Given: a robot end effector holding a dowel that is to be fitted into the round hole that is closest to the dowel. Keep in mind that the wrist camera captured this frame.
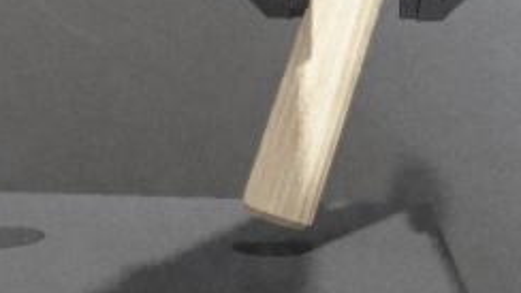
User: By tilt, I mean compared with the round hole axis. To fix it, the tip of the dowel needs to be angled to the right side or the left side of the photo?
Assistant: It needs to be angled to the right side.
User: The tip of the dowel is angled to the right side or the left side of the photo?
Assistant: It is angled to the left side.
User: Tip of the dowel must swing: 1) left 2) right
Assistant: 2
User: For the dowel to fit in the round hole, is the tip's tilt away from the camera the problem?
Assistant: No
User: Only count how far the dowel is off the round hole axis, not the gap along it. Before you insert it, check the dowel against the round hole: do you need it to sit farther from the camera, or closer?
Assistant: Farther
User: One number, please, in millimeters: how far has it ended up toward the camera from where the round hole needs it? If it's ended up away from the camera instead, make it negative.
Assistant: +2 mm
